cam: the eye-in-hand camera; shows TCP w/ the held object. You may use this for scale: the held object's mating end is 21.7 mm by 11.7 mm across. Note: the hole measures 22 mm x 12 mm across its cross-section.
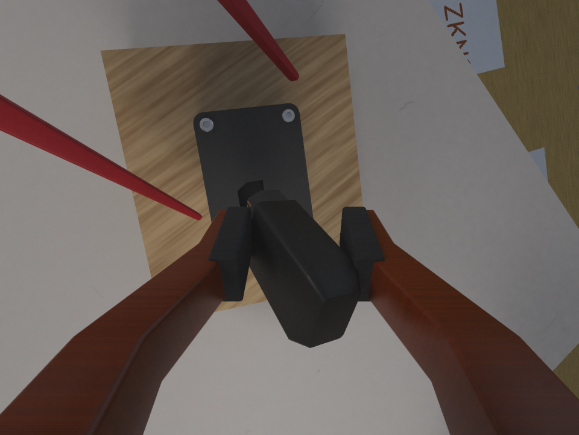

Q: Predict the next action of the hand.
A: Swing the held object's rear end 17.1 deg to the left and 24.6 deg toward the top of the picture, pivoting on its tip. Roll it 12.6 deg anticlockwise, as seen from its rear end. Shift the held object 0.7 mm to the left and 0.8 mm toward the top of the picture. Then push it straight in.

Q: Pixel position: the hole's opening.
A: (253, 205)

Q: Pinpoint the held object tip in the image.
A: (259, 214)

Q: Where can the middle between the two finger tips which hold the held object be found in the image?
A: (296, 226)

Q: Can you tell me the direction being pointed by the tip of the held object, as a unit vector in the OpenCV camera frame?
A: [-0.46, -0.52, 0.72]

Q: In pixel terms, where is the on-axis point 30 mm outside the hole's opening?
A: (258, 214)

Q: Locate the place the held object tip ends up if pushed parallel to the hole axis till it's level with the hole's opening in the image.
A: (254, 207)

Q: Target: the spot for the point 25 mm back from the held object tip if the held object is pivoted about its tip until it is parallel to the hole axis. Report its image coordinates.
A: (266, 226)
